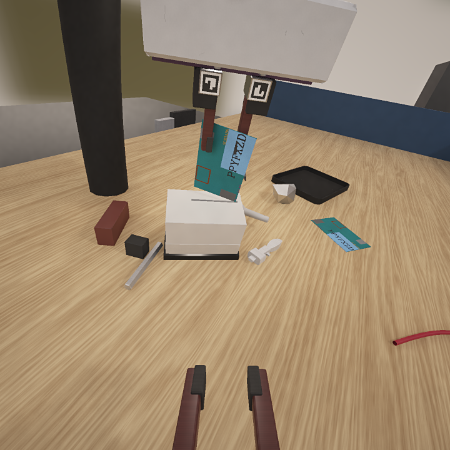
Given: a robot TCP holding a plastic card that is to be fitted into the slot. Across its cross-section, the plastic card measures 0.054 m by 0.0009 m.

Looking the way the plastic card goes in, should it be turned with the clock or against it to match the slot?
Against it
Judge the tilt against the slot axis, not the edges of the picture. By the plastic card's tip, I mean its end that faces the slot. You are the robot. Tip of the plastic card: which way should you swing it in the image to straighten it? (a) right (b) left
a
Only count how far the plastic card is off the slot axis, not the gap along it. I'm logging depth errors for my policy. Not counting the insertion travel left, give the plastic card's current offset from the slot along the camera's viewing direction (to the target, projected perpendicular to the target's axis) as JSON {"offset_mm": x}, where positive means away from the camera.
{"offset_mm": 5.5}
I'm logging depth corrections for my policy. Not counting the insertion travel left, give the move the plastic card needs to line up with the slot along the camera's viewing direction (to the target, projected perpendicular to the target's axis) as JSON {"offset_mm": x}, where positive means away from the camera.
{"offset_mm": -5.5}
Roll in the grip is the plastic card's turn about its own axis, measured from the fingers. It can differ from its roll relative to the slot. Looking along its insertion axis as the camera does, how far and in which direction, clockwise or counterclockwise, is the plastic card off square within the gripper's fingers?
It's 23.6° clockwise off square in the fingers.
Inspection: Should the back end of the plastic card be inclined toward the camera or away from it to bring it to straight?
The back end should be inclined 3.8° away from the camera.
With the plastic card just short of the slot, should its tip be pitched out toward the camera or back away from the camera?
Out toward the camera
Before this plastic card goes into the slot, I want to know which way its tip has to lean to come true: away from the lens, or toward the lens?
Toward the lens
